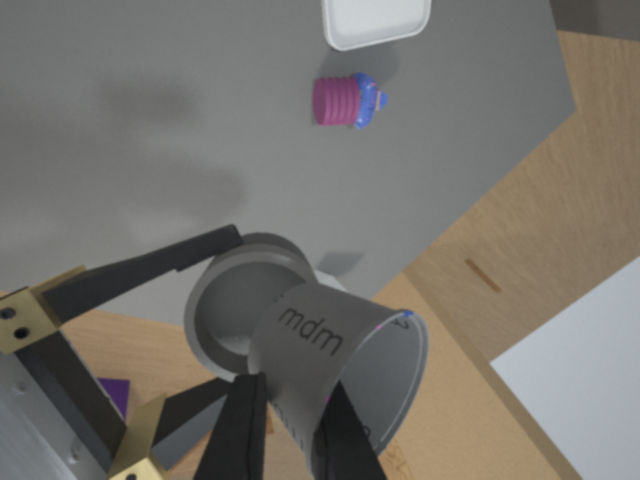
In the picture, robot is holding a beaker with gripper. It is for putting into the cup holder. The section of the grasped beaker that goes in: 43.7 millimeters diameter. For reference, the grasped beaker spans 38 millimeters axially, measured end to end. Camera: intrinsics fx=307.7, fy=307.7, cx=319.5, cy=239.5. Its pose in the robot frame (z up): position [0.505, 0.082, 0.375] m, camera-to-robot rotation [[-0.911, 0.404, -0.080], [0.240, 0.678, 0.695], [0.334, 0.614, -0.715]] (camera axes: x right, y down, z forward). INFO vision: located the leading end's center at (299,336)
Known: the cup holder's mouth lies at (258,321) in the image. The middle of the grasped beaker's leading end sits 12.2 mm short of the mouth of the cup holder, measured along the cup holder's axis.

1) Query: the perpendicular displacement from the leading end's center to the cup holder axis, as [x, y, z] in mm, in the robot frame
[13.3, -6.4, -3.7]
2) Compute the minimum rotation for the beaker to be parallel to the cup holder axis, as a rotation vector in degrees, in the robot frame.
[19, 24, 14]
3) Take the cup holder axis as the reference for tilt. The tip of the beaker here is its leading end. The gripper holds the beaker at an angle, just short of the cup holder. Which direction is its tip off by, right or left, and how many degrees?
Left, 32 degrees
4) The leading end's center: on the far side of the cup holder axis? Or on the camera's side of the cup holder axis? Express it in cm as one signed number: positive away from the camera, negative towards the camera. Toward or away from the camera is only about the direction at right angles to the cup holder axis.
0.24
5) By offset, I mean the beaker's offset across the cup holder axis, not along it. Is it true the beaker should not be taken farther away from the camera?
Yes
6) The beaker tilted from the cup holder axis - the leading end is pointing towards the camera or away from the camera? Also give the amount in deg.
Towards, 10°
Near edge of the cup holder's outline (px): (253,261)
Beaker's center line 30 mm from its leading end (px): (359,382)
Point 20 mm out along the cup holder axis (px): (257,346)
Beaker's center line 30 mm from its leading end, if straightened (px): (309,388)
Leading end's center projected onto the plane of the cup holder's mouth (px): (296,322)
